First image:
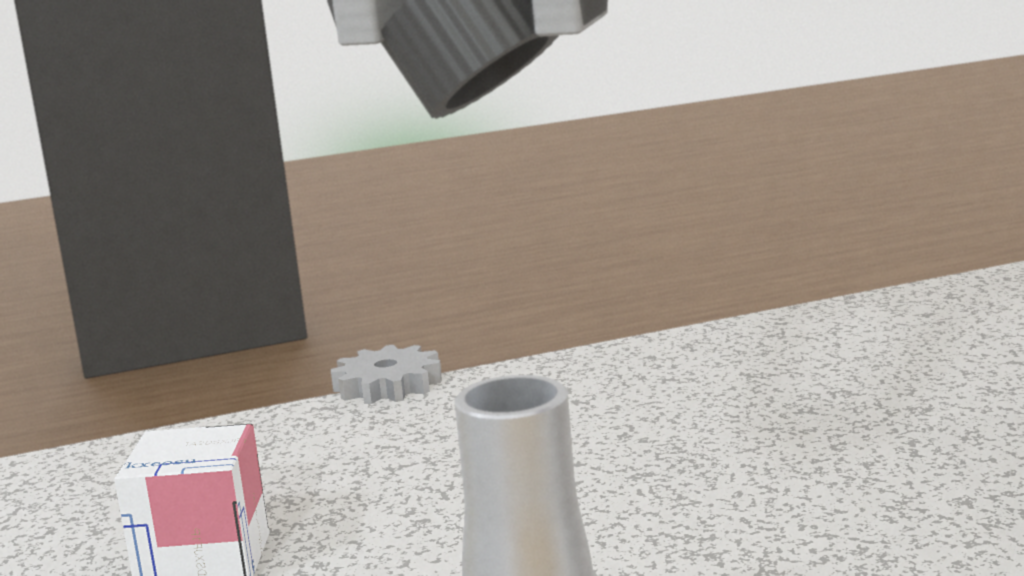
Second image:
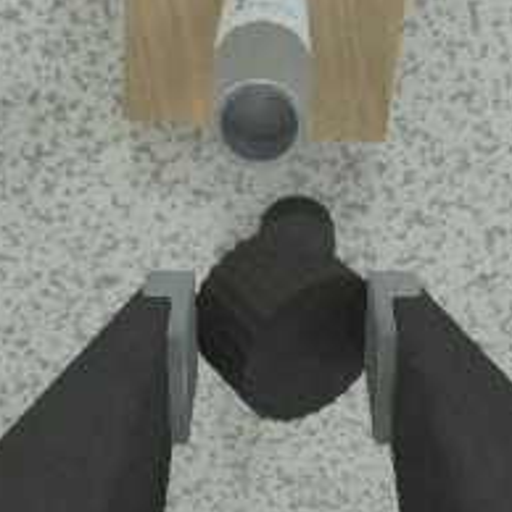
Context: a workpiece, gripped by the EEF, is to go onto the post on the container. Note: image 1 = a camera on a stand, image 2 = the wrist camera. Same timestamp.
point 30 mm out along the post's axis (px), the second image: (256, 185)
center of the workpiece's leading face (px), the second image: (260, 299)
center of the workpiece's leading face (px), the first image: (497, 72)

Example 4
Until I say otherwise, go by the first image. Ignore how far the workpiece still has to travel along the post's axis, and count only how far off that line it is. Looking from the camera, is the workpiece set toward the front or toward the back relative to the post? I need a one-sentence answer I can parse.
It is set toward the back.
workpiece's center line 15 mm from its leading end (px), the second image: (314, 350)
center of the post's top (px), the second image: (259, 125)
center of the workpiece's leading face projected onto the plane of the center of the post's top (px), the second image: (264, 174)
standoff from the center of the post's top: 51.6 mm
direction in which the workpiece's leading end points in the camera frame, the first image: [0.56, 0.83, -0.04]
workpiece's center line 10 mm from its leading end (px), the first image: (462, 21)
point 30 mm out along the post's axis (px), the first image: (494, 218)

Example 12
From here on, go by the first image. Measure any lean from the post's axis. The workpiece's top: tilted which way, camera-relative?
Away from the camera.

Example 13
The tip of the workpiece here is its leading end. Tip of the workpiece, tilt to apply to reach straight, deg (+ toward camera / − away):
-20°

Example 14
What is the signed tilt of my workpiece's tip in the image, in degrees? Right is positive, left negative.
29°

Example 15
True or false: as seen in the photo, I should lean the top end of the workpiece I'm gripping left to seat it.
False
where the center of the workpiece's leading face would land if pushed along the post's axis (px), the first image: (523, 371)
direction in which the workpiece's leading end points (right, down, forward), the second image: [-0.55, -0.46, 0.70]
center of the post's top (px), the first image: (510, 394)

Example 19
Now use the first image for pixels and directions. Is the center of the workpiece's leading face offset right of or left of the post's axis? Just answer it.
right

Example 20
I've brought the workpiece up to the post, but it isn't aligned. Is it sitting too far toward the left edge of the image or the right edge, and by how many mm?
The right edge, 2.5 mm

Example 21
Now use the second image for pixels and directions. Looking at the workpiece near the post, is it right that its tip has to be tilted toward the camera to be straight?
No

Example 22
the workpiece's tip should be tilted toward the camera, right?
no
